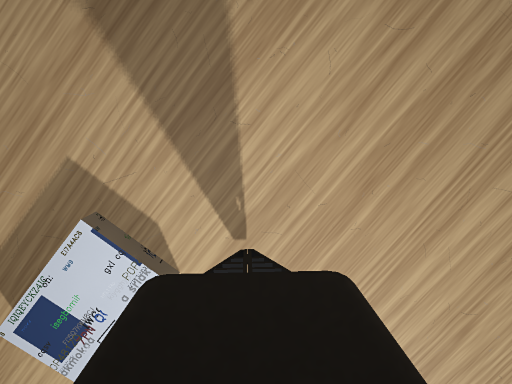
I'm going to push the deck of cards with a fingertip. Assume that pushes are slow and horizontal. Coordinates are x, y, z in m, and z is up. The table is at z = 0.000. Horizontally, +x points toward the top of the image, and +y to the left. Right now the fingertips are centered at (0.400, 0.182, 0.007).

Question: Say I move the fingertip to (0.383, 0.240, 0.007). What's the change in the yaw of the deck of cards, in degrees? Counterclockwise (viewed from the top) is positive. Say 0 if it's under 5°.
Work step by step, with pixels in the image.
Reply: The push goes from (247, 257) to (143, 286).
In the image, it goes mostly left.
The center of mass is at (91, 301).
The push's line passes through the center of mass.
Pushing left, through the center of mass, slides it with almost no turn.
Answer: 0
